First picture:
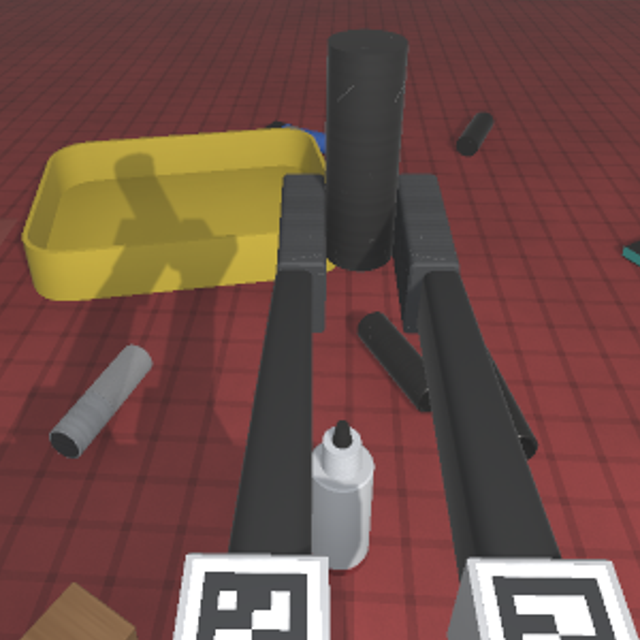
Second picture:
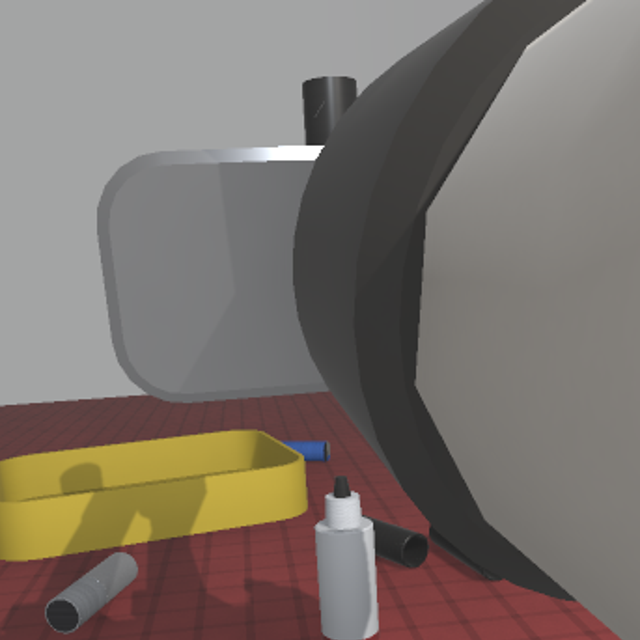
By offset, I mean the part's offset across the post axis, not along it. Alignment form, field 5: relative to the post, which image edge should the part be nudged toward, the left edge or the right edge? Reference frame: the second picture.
Left edge

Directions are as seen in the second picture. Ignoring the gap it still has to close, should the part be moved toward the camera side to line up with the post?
No

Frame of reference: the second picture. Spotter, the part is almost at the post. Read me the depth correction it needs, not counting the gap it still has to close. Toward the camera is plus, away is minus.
-10.9 mm
